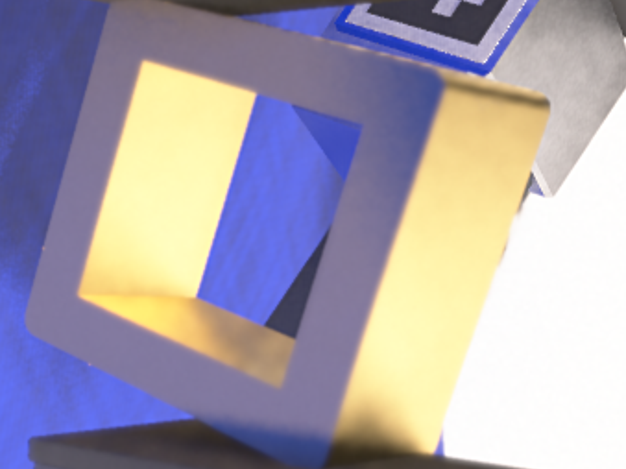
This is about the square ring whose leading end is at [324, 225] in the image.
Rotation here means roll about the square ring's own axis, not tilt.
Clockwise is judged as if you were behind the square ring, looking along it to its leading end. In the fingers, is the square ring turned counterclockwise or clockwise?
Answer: clockwise

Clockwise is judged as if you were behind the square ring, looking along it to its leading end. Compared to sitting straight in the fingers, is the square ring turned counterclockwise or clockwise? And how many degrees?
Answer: clockwise, 16°
